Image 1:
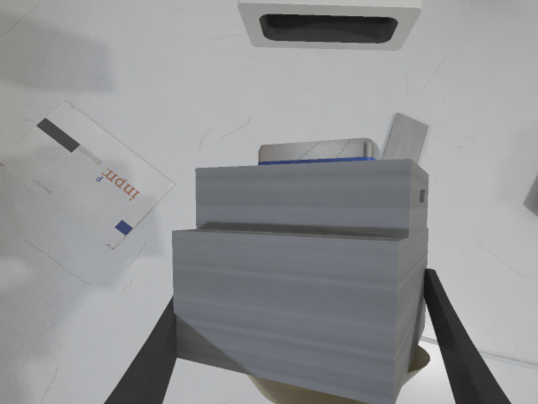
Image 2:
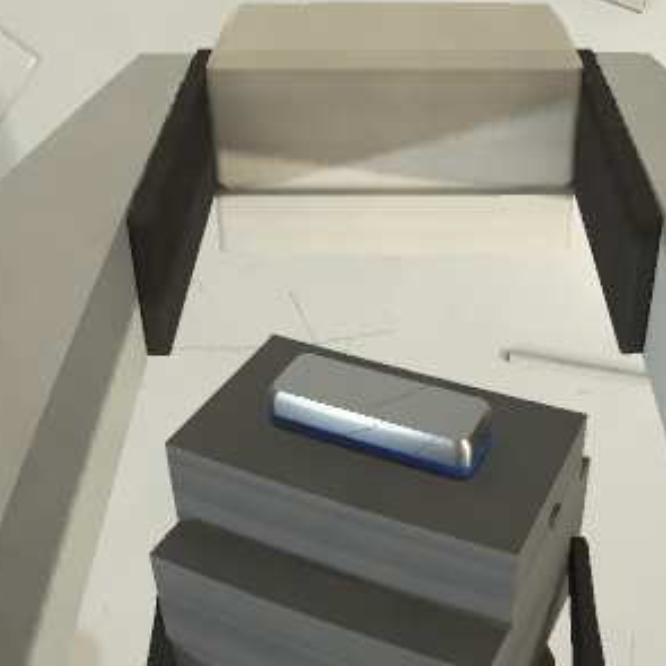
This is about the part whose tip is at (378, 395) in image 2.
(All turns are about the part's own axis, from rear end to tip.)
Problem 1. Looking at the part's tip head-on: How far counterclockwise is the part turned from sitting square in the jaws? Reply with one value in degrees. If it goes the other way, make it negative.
-25
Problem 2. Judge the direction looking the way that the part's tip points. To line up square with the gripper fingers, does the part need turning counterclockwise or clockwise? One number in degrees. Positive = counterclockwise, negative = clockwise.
-25
